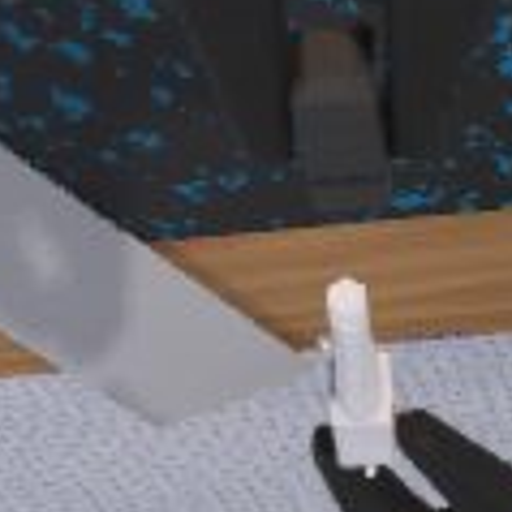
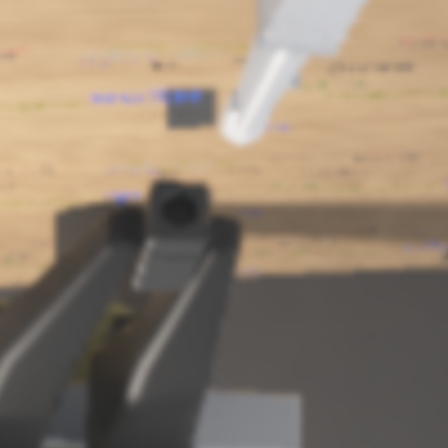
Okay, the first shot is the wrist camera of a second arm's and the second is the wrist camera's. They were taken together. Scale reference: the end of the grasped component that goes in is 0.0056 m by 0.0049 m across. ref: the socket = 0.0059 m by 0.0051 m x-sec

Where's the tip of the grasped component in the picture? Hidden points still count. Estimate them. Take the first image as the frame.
[346, 293]
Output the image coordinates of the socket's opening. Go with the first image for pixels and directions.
[353, 175]
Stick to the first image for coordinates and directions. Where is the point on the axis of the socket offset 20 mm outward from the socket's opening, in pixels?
[368, 255]
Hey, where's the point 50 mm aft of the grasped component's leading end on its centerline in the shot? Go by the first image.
[366, 431]
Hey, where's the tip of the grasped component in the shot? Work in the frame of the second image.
[239, 127]
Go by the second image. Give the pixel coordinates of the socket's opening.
[179, 209]
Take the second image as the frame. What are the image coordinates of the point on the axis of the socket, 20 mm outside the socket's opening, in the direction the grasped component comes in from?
[199, 154]
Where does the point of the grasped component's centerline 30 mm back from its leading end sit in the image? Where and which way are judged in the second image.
[292, 19]
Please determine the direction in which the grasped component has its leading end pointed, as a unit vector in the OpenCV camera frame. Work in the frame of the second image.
[-0.26, 0.53, 0.81]
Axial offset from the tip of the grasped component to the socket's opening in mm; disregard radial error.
29.7 mm
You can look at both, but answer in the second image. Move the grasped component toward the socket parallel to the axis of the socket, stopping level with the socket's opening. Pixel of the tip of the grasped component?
[206, 212]
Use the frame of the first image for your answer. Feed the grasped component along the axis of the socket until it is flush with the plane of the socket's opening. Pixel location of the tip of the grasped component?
[319, 179]
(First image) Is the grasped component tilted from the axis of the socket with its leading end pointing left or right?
Right
